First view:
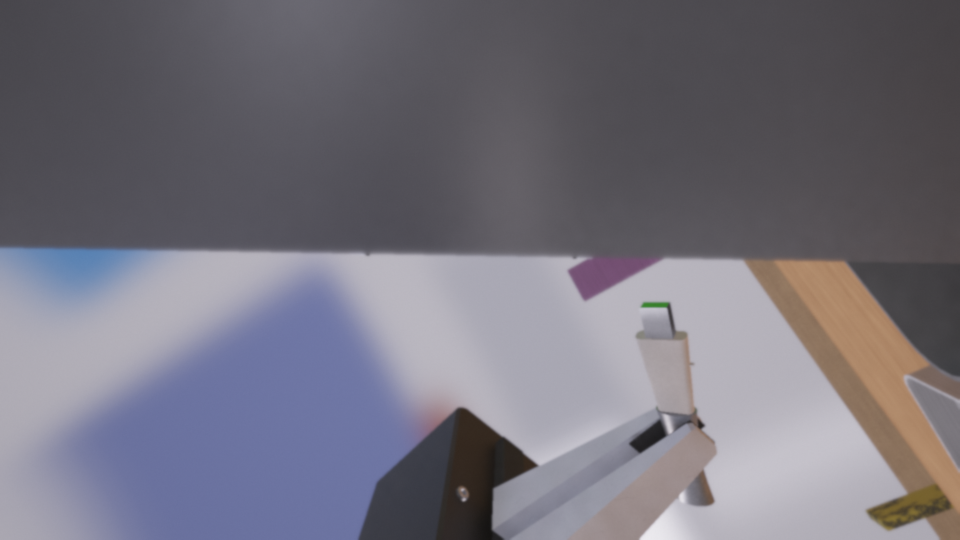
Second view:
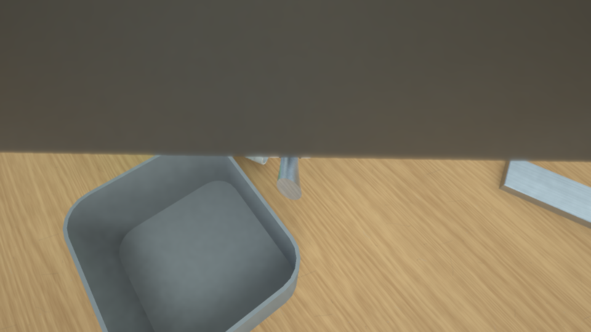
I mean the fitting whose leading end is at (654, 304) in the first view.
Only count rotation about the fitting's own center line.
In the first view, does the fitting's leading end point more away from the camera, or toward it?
toward
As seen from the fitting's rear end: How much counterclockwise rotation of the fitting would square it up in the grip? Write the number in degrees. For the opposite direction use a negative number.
-30
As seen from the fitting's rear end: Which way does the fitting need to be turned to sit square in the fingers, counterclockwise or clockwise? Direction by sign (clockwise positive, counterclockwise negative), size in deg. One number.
30
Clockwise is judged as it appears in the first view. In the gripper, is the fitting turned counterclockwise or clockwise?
clockwise
